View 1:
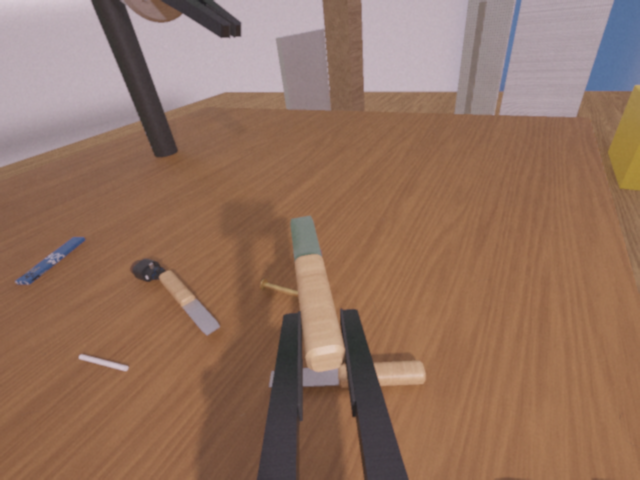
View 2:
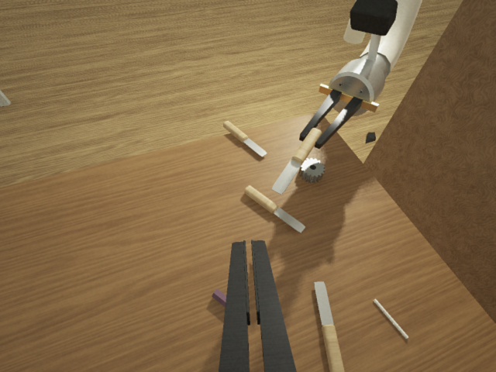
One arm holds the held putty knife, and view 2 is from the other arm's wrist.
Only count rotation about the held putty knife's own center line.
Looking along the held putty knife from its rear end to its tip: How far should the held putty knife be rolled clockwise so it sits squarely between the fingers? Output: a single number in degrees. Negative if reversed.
4

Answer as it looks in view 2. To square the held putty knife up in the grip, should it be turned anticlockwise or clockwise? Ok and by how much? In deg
anticlockwise, 4°

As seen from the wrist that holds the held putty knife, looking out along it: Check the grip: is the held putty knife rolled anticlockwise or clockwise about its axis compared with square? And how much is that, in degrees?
anticlockwise, 4°
